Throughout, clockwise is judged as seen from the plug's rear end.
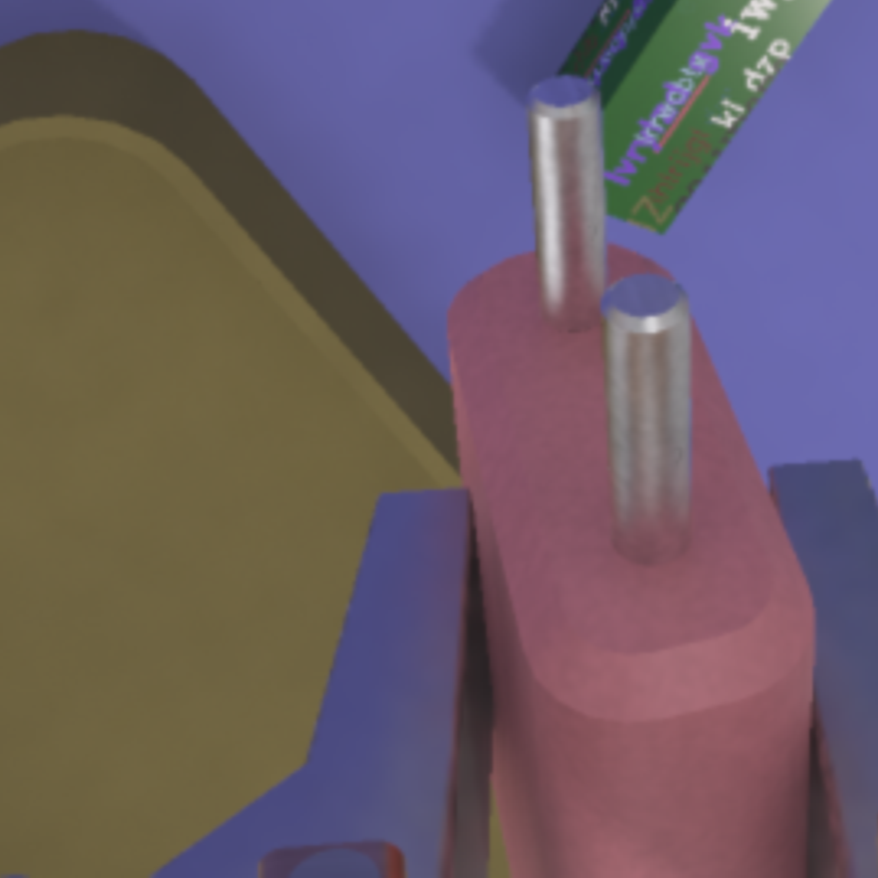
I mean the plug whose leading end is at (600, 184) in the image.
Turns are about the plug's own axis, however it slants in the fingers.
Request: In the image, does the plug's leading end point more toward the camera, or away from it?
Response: toward
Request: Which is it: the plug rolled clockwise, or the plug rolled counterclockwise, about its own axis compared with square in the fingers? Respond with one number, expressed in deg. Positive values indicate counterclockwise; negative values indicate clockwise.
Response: -11.2
